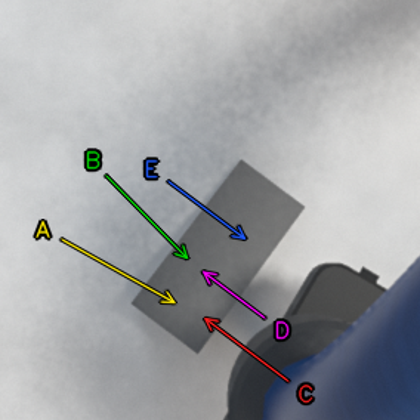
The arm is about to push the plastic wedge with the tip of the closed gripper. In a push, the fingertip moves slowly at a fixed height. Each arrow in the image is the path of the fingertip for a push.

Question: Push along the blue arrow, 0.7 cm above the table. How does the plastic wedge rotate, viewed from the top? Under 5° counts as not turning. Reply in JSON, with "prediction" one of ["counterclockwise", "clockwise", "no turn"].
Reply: {"prediction": "clockwise"}
